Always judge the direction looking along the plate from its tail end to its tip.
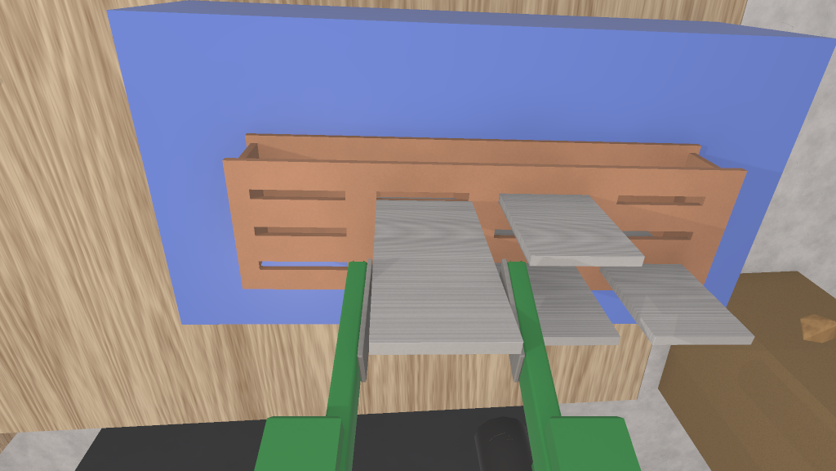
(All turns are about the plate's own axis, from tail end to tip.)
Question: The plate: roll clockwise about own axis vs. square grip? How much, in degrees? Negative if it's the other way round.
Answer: 2
